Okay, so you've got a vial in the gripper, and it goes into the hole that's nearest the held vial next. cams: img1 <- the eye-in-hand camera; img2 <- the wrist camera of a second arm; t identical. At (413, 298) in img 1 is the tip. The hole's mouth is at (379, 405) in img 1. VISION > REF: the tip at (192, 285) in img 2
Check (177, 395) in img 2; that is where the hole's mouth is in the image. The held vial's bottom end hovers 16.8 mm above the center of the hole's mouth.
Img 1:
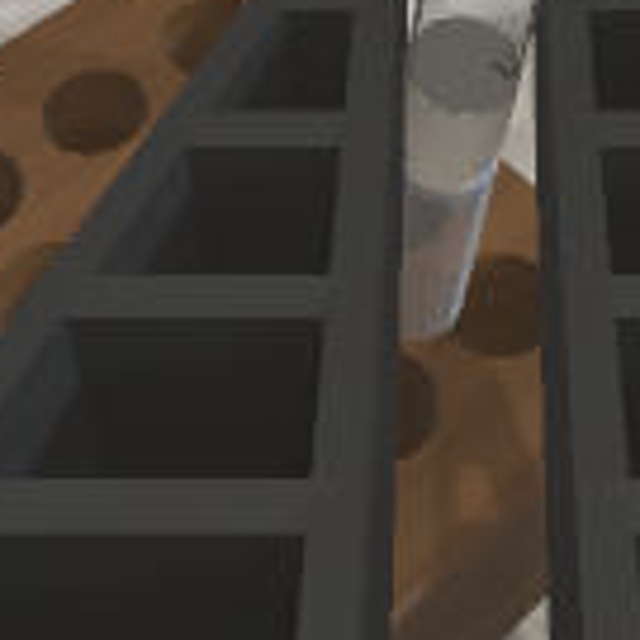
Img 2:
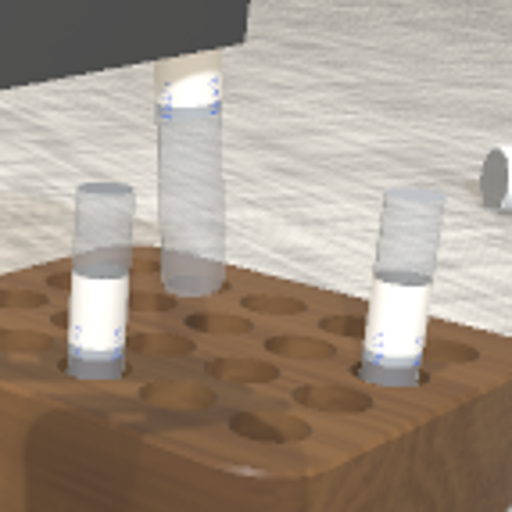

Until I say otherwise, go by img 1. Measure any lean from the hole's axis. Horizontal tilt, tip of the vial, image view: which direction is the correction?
Right
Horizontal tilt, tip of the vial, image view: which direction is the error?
Left
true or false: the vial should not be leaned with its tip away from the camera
true
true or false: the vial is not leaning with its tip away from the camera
false
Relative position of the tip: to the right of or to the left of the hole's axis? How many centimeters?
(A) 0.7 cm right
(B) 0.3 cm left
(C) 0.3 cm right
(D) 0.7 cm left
C
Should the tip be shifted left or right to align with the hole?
Left
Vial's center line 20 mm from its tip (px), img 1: (439, 179)
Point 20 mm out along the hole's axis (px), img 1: (371, 277)
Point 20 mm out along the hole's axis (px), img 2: (189, 255)
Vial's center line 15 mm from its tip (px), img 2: (190, 177)
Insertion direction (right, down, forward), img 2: [-0.01, 0.93, 0.38]
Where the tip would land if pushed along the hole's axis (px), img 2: (182, 404)
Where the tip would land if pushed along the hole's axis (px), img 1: (417, 404)
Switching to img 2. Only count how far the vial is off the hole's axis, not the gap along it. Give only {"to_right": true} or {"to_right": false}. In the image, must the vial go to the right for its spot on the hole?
{"to_right": false}
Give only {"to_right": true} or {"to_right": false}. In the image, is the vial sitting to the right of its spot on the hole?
{"to_right": true}
